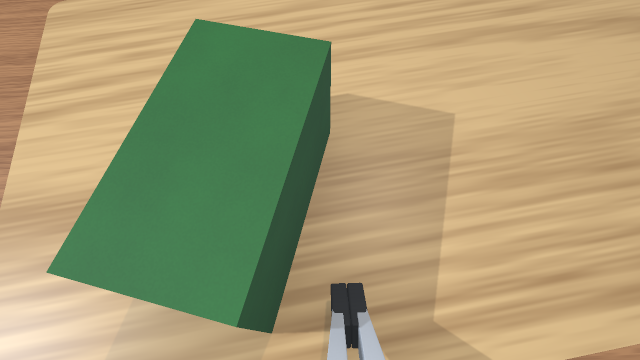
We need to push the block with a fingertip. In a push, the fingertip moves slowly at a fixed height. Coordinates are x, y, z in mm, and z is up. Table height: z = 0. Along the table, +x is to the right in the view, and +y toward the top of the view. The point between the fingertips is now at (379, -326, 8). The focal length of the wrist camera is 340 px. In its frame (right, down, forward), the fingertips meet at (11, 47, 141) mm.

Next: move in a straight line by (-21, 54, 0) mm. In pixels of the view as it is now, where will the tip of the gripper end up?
(300, 176)

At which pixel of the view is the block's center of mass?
(234, 179)

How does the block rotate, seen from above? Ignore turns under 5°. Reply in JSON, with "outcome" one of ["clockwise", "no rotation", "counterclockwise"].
{"outcome": "counterclockwise"}

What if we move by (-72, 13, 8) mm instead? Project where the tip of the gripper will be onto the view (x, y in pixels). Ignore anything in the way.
(171, 259)
